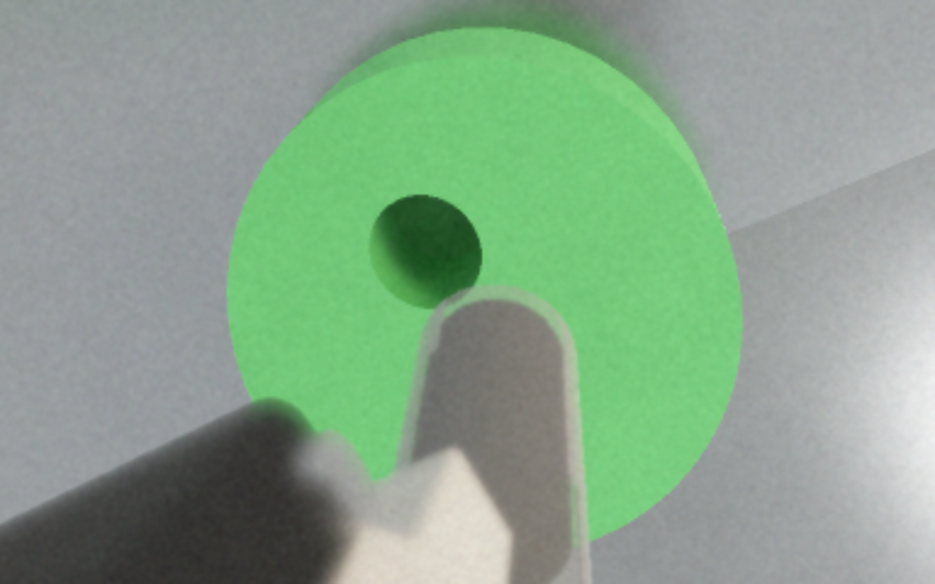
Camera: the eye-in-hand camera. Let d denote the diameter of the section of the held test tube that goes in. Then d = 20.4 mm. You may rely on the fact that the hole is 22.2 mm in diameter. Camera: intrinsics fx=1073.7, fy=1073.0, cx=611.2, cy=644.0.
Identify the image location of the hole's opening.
[425, 253]
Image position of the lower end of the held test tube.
[497, 358]
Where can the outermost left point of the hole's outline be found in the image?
[369, 235]
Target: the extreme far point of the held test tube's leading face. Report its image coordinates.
[480, 419]
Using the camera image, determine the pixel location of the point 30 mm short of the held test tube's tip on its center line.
[489, 481]
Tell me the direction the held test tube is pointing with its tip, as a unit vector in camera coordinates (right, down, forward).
[-0.05, -0.64, 0.76]
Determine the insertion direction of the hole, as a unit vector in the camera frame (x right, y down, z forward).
[-0.03, -0.60, 0.80]
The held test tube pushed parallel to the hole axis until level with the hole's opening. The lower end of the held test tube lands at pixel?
[520, 187]
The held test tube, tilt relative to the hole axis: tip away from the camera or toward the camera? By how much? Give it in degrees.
Toward, 3°
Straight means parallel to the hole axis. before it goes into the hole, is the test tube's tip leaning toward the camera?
yes
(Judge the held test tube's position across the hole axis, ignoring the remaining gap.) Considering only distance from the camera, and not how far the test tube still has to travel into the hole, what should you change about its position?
Move it farther from the camera
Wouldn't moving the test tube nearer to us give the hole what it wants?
No
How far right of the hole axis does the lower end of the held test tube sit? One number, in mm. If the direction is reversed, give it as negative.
14.5
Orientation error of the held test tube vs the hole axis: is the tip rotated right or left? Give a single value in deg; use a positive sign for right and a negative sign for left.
-2
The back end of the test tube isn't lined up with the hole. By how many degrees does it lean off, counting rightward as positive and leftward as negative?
+2°
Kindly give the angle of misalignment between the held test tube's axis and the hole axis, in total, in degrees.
3°
